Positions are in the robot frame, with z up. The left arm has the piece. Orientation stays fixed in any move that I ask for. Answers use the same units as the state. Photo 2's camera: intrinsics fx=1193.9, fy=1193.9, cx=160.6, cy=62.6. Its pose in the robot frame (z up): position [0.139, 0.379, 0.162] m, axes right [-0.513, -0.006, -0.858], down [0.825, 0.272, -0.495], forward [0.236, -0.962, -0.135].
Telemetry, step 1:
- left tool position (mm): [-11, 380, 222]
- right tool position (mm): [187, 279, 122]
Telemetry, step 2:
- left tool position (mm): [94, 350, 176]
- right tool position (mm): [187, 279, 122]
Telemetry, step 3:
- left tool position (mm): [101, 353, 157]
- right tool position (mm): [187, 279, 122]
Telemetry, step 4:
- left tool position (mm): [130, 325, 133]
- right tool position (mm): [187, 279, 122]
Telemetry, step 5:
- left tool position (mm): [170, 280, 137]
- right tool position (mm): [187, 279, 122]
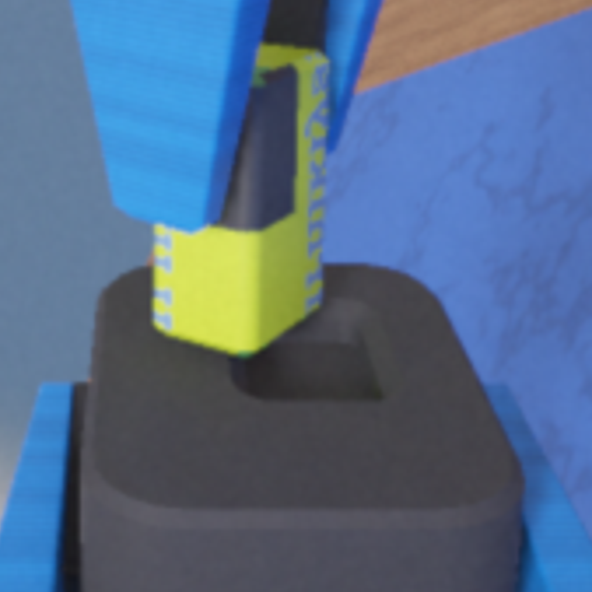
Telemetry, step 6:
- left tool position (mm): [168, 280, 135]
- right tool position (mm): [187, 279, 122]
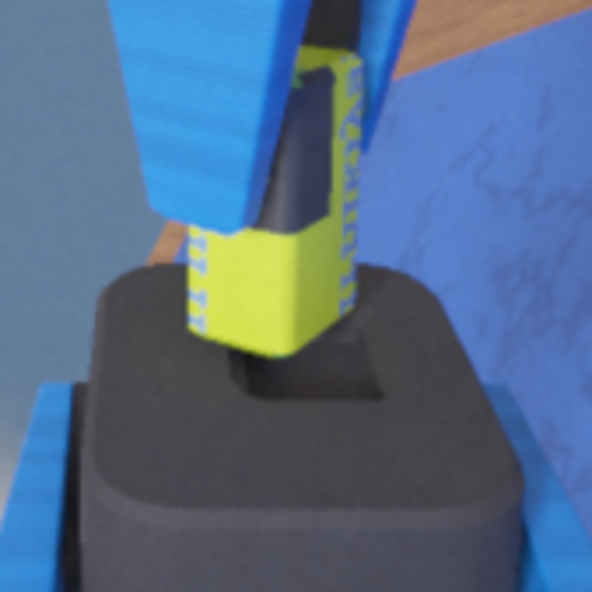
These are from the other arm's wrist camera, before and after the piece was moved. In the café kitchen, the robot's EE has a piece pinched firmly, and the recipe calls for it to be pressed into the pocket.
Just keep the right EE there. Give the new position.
[187, 279, 122]
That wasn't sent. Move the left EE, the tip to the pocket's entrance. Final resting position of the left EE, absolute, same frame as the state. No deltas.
[167, 283, 132]
